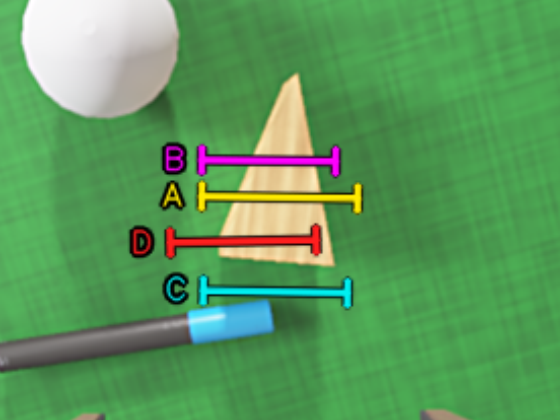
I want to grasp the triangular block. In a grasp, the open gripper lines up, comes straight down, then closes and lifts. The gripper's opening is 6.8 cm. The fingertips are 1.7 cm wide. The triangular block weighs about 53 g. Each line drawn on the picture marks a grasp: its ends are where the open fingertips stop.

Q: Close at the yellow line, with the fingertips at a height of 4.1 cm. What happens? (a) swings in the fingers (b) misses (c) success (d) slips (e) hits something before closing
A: c
